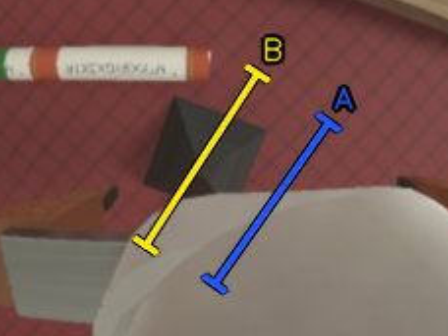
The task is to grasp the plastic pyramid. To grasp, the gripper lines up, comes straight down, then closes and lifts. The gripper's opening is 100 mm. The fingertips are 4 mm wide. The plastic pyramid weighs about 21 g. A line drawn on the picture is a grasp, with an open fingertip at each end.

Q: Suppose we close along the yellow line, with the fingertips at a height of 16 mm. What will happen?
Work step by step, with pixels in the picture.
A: Open fingertips: (145, 245) and (257, 73)
Way in: clear.
The fingers overlap it by 10 mm from their tips.
They meet a corner or a slope.
That's too steep for friction to hold.
Answer: It slips out of the fingers as they lift.
